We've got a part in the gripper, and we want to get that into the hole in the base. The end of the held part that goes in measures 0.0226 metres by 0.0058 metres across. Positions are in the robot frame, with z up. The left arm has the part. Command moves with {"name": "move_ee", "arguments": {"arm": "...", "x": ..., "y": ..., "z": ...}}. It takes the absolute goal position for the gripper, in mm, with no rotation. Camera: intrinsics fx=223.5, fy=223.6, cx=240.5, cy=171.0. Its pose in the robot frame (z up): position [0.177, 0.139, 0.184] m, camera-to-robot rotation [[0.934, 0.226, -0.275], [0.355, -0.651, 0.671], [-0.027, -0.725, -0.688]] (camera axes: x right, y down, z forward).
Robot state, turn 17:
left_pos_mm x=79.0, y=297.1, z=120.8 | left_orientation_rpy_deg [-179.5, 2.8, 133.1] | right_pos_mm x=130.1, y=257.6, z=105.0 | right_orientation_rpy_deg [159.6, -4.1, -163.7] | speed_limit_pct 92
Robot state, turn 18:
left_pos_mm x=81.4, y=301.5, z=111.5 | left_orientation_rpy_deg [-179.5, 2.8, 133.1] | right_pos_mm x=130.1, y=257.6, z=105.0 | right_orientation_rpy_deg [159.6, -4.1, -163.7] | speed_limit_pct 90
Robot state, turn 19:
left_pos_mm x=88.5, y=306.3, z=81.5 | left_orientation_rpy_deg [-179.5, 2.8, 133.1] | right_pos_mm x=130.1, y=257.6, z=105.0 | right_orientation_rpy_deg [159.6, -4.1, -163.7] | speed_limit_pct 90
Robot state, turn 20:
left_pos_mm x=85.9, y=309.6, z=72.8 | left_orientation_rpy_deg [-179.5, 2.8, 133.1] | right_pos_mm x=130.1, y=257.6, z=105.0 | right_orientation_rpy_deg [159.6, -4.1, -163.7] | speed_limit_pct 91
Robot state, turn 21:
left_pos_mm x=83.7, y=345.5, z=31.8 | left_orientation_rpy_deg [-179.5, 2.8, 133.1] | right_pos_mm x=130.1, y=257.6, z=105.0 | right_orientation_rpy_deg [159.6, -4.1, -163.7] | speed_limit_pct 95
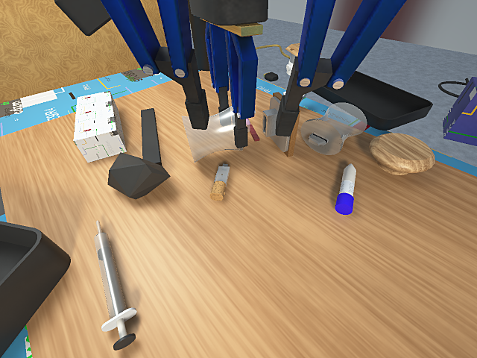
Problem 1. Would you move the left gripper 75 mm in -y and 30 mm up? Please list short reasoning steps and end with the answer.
Now at x=83.7, y=345.5, z=31.8
Move by x=0.0, y=-75.0, z=30.0
x: 83.7 + 0.0 = 83.7
y: 345.5 - 75.0 = 270.5
z: 31.8 + 30.0 = 61.8
Final answer: {"name": "move_ee", "arguments": {"arm": "left", "x": 83.7, "y": 270.5, "z": 61.8}}
